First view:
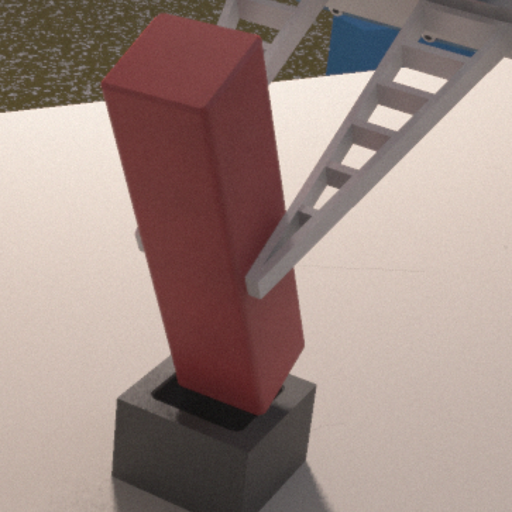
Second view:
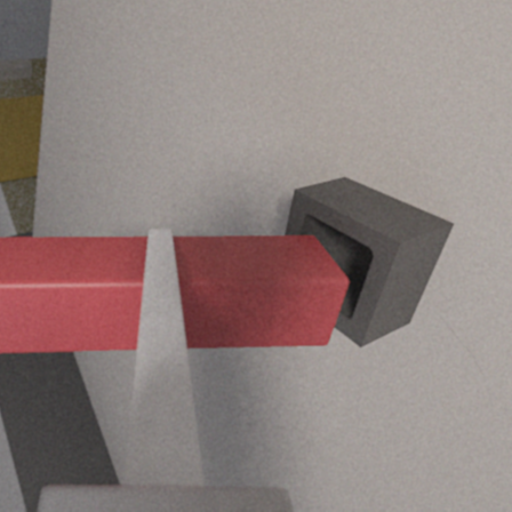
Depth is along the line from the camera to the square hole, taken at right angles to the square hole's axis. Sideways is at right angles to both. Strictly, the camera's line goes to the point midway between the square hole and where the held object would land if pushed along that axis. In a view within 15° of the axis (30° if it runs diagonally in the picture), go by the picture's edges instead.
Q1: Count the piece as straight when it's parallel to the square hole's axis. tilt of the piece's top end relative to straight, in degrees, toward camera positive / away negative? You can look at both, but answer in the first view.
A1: +22°
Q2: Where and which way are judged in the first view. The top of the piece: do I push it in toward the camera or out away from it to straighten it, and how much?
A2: Out away from the camera, 22 degrees
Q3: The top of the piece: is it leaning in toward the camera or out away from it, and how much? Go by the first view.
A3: In toward the camera, 22 degrees
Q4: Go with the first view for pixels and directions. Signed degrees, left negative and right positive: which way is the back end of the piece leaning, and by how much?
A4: -11°
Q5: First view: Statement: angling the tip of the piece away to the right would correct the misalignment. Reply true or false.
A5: false
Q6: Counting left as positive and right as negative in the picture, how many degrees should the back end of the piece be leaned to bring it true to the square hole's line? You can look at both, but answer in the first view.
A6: -11°
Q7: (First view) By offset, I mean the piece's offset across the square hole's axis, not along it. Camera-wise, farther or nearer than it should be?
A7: Farther
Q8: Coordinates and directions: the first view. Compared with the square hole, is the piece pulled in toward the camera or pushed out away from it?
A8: Pushed out
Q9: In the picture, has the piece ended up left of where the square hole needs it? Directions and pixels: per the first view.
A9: No
